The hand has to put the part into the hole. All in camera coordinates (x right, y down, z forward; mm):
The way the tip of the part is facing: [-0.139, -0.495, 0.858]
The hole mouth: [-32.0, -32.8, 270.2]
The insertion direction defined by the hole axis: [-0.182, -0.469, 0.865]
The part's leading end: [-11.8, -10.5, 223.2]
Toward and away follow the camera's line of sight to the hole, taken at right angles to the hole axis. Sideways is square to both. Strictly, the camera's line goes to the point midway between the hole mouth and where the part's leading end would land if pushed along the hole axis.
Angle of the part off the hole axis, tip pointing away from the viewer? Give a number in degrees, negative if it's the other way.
-1
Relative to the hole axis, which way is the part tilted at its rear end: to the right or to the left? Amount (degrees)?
left, 3 deg
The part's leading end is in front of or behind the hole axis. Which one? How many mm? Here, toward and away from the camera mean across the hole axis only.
in front, 0.7 mm
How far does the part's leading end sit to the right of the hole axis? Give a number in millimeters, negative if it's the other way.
10.7
